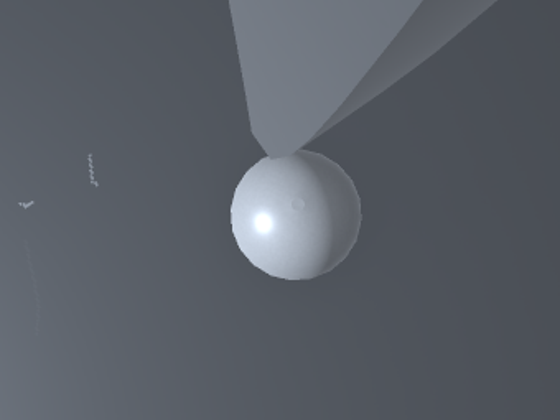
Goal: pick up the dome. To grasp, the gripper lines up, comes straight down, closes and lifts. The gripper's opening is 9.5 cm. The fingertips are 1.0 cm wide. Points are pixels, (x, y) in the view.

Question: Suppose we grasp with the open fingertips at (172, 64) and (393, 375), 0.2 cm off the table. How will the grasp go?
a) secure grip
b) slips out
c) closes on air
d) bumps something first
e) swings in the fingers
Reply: a
